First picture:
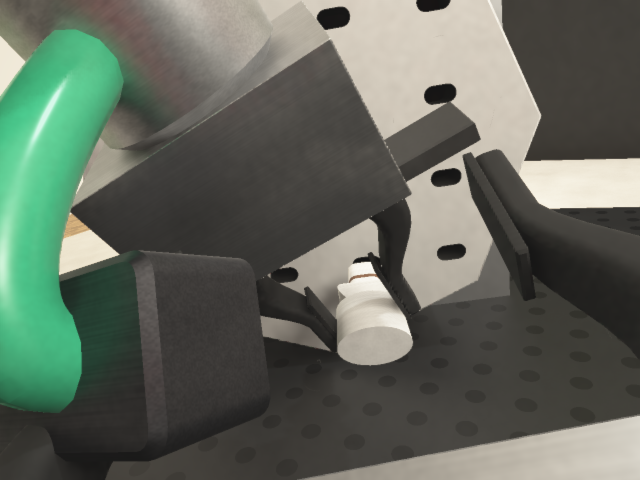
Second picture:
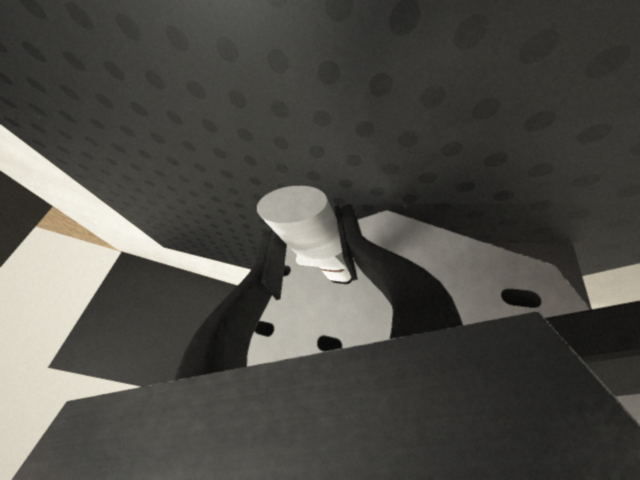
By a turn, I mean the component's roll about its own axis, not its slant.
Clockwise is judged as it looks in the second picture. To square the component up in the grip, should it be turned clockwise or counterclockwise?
counterclockwise

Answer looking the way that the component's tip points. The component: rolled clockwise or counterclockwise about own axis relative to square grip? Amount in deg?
22° clockwise

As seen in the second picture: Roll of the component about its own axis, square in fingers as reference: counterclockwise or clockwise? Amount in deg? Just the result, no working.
22° clockwise
